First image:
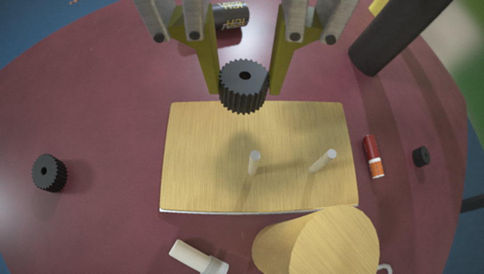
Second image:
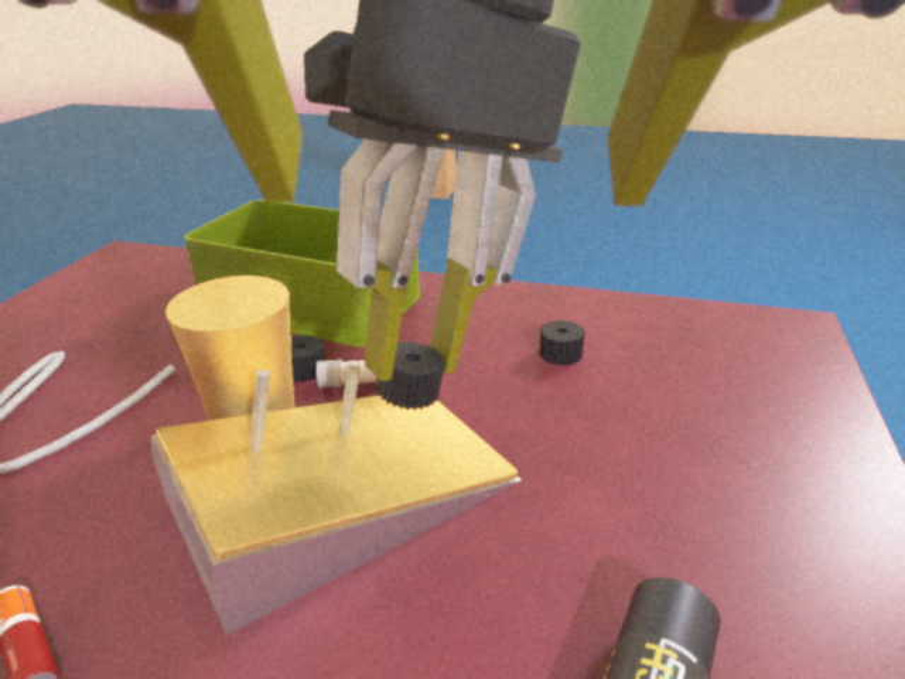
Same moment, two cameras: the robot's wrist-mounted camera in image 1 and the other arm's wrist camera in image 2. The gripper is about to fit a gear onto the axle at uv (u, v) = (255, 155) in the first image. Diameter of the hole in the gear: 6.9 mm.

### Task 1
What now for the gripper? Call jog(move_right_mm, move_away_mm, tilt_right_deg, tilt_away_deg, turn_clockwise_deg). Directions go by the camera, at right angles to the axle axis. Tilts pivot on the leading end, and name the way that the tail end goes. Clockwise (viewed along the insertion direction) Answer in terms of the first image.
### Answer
jog(9.7, -37.3, -5, -5, 0)
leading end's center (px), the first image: (242, 95)
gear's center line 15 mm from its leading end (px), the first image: (244, 79)
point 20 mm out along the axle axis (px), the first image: (257, 142)
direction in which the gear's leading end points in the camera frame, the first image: [-0.10, 0.46, 0.89]
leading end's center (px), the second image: (407, 391)
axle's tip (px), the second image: (354, 363)
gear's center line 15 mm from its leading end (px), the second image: (411, 364)
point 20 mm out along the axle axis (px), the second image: (360, 326)
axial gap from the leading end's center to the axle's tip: 3.2 mm
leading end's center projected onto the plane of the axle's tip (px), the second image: (406, 397)
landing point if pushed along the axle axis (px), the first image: (242, 98)
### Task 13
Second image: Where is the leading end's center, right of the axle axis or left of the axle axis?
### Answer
right
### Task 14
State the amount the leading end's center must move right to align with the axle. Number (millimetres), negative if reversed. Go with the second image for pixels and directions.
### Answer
-27.0
